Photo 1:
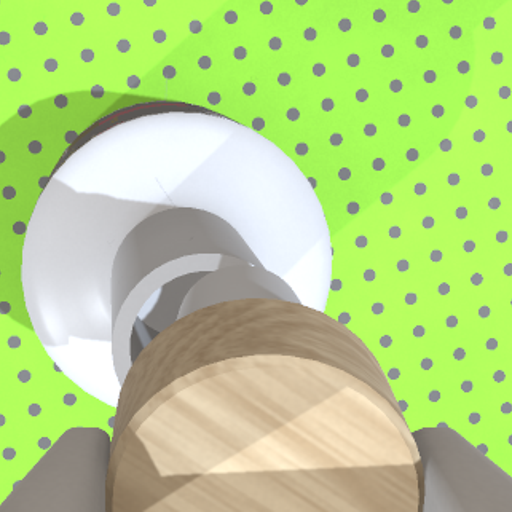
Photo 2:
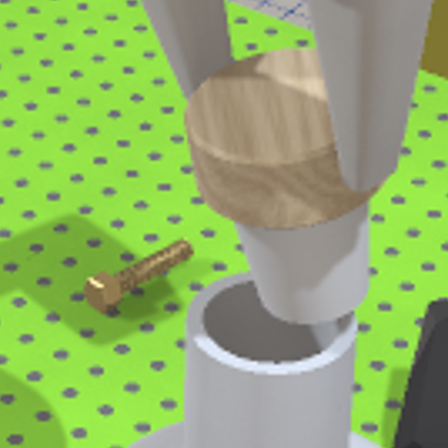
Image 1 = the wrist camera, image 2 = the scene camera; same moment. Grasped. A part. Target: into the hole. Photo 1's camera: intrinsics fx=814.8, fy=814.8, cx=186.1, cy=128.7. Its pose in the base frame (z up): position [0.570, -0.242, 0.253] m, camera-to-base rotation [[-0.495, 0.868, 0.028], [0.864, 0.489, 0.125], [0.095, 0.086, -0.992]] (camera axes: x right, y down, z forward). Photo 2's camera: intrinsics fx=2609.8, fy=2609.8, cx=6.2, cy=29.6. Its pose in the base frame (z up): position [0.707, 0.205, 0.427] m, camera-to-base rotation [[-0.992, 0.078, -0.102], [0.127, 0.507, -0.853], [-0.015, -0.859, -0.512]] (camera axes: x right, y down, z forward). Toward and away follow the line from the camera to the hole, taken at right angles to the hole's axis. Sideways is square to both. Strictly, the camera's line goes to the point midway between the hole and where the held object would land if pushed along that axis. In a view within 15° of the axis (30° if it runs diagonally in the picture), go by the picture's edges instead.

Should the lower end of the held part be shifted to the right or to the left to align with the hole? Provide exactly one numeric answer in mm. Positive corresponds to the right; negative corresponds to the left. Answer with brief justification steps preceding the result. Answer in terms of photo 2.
Tip at [314, 289], hole at [271, 320]
Gap along the axis ≈ 7.8 mm
Pushed straight in, it lands at [312, 320]
Its miss has a component of 41.3 px to the right
Scale that way ≈ 5.07 px/mm
Offset = 41.3 / 5.07 = 8.1 mm
Final answer: -8.1
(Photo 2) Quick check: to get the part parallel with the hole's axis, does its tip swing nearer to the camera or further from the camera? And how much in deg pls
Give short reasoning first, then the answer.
If it were straight, the part would be seen about 54° from end-on
It's seen about 52° from end-on
Its rear end leans 54 - 52 = 2° nearer to the camera, so its tip points further from the camera
Final answer: 2° nearer
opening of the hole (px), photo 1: [205, 345]
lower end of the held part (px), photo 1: [240, 323]
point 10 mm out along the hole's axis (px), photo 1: [212, 366]
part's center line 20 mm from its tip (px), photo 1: [249, 387]
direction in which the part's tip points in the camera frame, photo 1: [0.00, -0.24, 0.97]
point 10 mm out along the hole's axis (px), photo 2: [273, 280]
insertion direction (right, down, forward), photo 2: [0.02, 0.86, 0.51]
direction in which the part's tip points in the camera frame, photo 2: [0.19, 0.83, 0.52]
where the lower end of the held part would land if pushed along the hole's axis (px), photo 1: [233, 309]
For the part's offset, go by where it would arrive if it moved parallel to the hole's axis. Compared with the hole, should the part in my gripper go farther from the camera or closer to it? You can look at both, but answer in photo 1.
It should go farther from the camera.
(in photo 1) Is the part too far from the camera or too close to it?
Too close to the camera, by 4.1 mm.
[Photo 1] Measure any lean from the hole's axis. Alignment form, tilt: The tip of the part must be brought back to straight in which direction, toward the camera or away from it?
The tip must be brought back 6° away from the camera.
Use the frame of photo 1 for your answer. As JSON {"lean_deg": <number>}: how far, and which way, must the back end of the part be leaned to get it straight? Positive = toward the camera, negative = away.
{"lean_deg": 6}
